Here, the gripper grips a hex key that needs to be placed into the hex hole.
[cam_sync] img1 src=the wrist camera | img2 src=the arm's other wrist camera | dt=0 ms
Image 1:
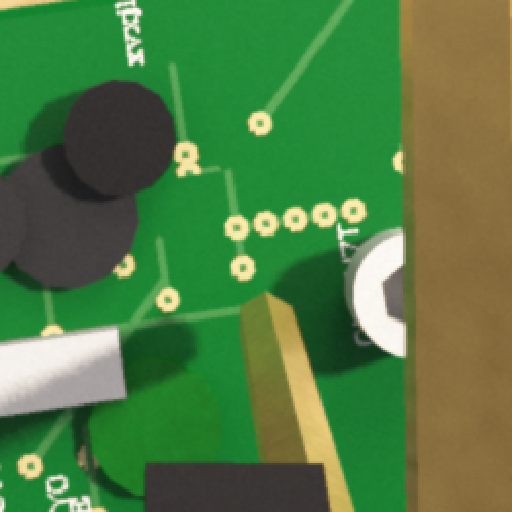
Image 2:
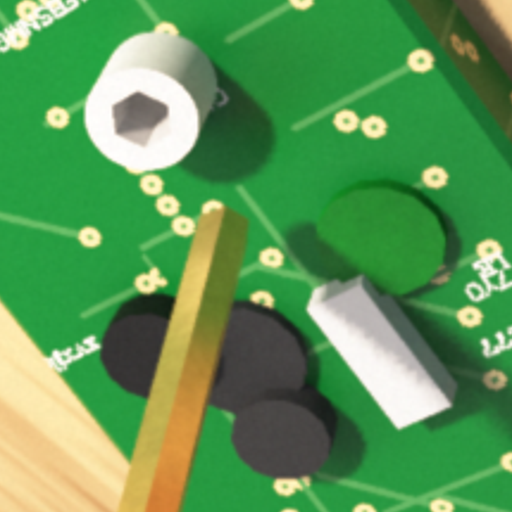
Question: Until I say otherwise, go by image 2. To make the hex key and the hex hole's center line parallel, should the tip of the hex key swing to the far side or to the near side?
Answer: Near side

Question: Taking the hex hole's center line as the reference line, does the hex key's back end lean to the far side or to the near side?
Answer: Near side

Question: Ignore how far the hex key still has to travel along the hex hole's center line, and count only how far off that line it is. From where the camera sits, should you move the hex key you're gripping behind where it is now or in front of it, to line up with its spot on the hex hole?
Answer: In front

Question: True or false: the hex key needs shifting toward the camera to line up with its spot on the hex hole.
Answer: True

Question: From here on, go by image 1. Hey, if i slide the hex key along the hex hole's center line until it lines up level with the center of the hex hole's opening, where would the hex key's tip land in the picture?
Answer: (265, 320)

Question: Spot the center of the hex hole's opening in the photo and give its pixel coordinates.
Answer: (414, 295)

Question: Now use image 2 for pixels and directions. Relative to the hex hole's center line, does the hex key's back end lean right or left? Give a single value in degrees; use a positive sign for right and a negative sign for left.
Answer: +4

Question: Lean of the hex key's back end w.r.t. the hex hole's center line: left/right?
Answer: Right

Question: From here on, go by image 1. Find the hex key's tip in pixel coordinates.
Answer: (265, 321)

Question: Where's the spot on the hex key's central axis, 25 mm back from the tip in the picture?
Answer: (294, 445)

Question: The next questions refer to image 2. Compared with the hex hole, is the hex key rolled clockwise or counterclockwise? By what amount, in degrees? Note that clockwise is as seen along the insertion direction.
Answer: Clockwise, 8°

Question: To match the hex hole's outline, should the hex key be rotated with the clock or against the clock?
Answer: against

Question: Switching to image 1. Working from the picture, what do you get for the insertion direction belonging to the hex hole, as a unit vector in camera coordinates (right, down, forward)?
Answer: [0.03, 0.18, 0.98]

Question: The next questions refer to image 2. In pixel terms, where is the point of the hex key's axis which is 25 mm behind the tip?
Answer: (159, 474)

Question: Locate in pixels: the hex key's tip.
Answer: (224, 227)

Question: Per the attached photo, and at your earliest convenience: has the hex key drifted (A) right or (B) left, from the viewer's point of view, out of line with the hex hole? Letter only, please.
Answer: A

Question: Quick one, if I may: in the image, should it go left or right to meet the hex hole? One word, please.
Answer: left

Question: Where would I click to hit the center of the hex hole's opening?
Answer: (141, 119)

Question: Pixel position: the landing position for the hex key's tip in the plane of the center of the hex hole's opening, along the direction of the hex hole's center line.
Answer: (225, 225)

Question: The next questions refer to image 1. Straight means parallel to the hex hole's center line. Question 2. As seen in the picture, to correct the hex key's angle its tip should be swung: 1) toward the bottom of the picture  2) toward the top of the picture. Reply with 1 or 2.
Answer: 1

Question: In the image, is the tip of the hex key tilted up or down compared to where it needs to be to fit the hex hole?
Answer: up

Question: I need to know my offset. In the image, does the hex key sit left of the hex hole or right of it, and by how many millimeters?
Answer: Left of it, 8 mm

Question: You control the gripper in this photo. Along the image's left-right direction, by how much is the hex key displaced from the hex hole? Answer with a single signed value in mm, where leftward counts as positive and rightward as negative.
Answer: +8 mm
